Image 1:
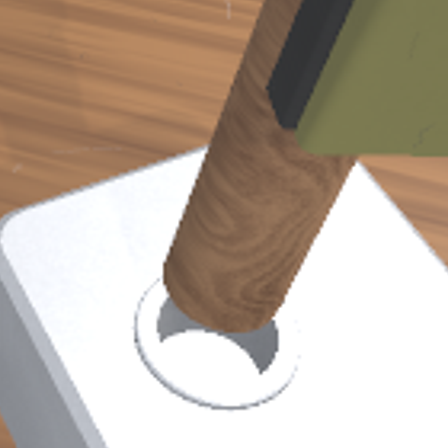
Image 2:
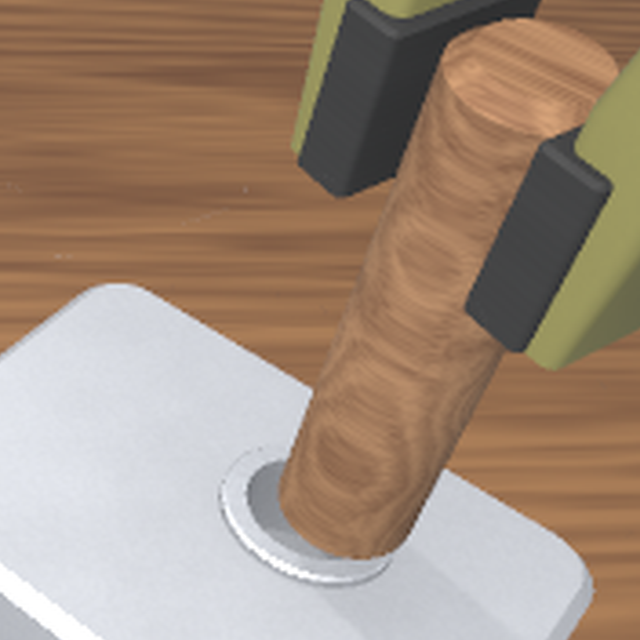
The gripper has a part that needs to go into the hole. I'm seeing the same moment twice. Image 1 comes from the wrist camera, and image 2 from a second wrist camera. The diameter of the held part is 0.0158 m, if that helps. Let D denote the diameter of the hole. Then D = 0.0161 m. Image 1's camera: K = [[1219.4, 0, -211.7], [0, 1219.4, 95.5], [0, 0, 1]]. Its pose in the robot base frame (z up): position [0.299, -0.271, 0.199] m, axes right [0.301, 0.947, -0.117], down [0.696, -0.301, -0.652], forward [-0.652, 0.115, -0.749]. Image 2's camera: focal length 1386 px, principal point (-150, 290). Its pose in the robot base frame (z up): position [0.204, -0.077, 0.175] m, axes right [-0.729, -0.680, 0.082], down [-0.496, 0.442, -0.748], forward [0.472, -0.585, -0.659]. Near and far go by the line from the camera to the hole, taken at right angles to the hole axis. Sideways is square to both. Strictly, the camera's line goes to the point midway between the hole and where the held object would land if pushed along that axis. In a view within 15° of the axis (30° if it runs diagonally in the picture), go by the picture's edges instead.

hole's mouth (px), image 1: (217, 331)
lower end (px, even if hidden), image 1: (217, 291)
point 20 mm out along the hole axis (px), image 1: (240, 250)
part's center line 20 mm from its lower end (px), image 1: (258, 201)
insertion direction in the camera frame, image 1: [0.12, 0.65, 0.75]
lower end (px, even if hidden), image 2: (340, 512)
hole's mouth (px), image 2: (310, 508)
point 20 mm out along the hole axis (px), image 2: (362, 396)
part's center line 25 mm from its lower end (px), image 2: (399, 380)
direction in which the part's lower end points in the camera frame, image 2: [0.00, 0.69, 0.73]
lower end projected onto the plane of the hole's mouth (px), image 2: (331, 532)
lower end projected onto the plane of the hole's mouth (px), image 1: (213, 305)
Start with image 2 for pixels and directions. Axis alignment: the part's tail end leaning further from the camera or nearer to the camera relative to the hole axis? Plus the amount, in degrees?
nearer, 7°
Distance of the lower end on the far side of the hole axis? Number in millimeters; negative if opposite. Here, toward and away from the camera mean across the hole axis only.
-2
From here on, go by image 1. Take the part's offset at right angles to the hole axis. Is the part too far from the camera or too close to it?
Too far from the camera, by 4 mm.
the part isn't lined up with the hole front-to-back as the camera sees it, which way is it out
back, away from the camera
